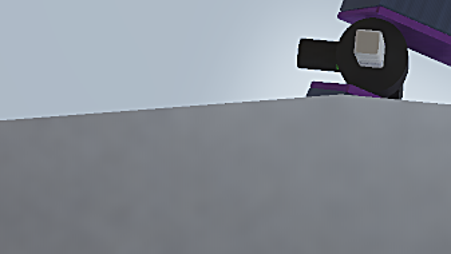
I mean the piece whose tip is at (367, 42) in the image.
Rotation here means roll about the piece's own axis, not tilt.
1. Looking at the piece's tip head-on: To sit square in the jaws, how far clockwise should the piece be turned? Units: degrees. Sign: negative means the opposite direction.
15.1
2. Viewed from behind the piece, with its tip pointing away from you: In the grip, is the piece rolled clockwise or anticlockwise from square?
Clockwise
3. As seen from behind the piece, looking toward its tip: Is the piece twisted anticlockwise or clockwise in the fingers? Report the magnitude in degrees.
15.1° clockwise
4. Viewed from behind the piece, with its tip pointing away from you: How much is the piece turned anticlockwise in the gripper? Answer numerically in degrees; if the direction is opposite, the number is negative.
-15.1
